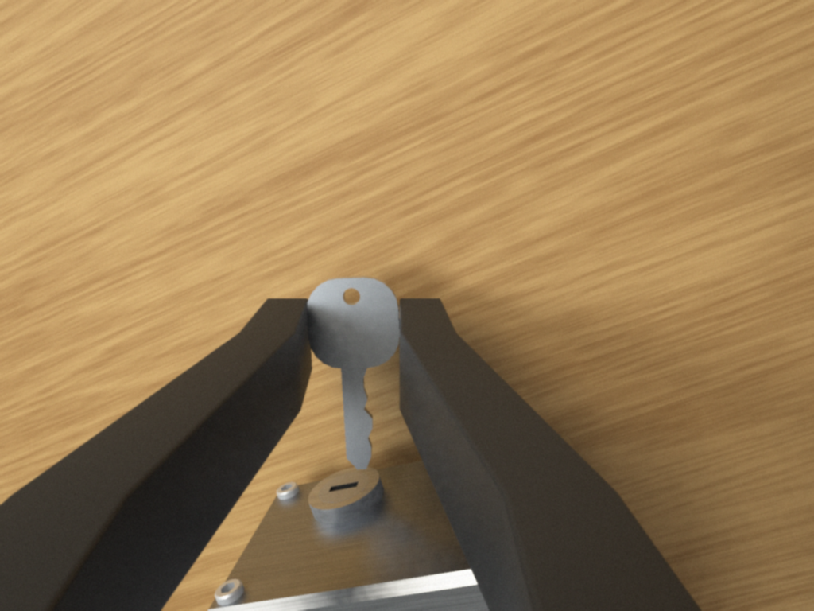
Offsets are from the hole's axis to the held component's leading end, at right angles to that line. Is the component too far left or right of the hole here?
right

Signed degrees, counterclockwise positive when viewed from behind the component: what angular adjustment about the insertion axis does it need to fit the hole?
-8.3

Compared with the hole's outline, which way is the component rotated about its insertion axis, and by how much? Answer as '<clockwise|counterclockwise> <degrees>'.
counterclockwise 8.3

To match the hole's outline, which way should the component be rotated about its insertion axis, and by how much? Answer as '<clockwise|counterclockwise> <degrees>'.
clockwise 8.3

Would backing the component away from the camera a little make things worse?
No

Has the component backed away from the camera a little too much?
No

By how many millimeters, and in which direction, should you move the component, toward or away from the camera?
1.5 mm away from the camera

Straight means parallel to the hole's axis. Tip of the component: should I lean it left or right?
Right.

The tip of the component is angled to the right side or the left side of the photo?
It is angled to the left side.

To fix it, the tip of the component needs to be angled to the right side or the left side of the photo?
It needs to be angled to the right side.
